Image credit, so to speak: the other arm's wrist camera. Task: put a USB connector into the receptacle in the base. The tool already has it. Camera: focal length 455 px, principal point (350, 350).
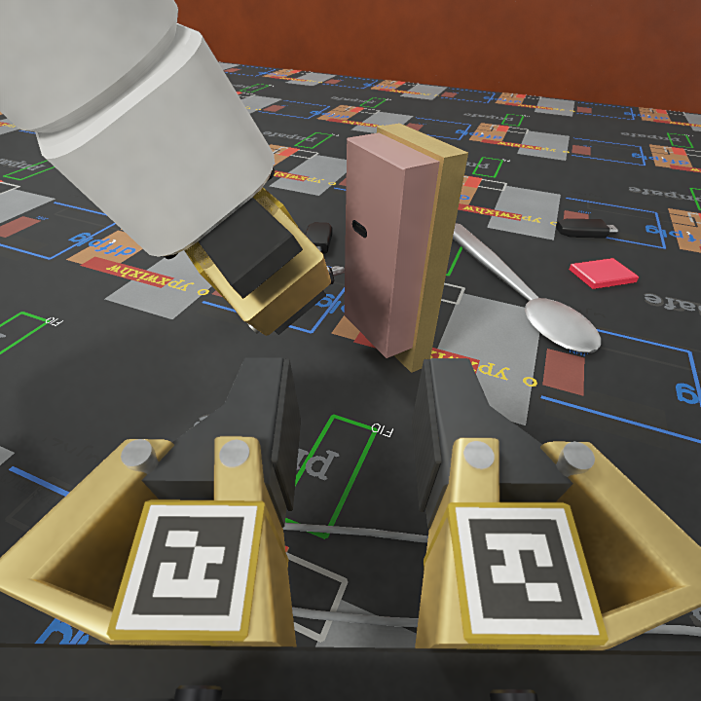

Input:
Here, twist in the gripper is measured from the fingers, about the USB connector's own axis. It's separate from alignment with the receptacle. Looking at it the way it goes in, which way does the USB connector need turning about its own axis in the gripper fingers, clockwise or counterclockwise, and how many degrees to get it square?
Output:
24° clockwise

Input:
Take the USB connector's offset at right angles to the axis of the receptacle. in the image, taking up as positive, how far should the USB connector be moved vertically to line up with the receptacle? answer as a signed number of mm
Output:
+12.6 mm

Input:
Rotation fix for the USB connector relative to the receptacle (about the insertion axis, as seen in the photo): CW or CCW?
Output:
CW

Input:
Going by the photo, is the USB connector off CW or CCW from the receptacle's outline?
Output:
It's off 24° CCW.

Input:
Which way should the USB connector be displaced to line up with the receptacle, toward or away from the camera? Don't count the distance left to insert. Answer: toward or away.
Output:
toward

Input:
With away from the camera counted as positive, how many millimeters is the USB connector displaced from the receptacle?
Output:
21.1 mm
